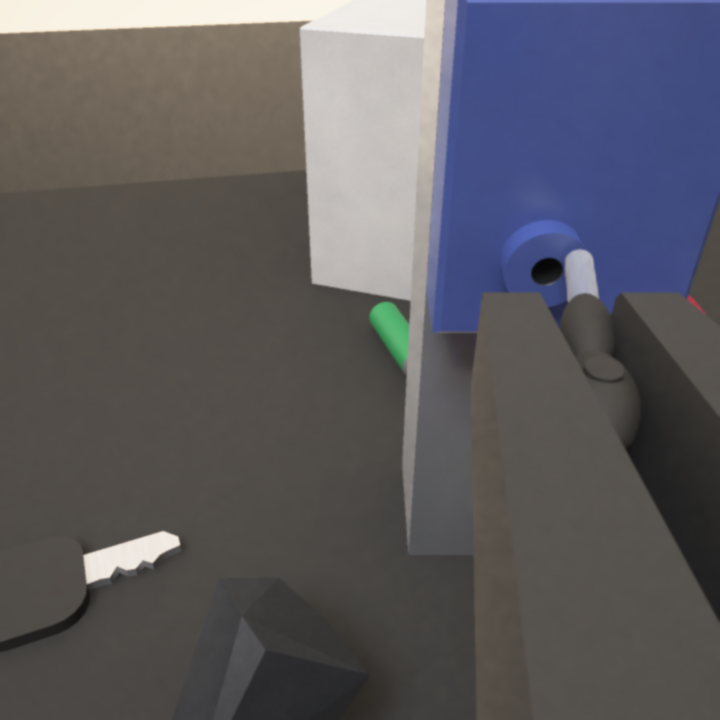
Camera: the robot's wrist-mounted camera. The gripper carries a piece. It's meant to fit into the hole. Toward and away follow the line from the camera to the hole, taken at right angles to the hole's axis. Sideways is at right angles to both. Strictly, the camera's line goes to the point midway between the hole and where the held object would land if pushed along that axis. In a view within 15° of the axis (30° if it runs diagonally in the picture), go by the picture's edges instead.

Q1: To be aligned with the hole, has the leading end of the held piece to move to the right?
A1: no
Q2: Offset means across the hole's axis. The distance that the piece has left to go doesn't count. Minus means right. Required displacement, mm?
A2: 4 mm
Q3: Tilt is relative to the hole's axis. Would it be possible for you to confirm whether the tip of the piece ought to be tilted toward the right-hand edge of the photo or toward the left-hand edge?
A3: It ought to be tilted toward the left-hand edge.
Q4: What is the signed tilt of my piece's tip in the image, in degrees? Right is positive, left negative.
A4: 9.5°
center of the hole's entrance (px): (546, 271)
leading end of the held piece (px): (578, 261)
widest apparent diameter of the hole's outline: 32 px
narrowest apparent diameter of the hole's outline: 25 px
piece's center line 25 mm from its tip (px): (591, 367)
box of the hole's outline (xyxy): [531, 258, 562, 284]
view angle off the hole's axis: 32.7°
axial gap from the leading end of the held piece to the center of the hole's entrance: 1 mm
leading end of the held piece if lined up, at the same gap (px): (548, 275)
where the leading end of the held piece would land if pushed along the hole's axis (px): (576, 257)
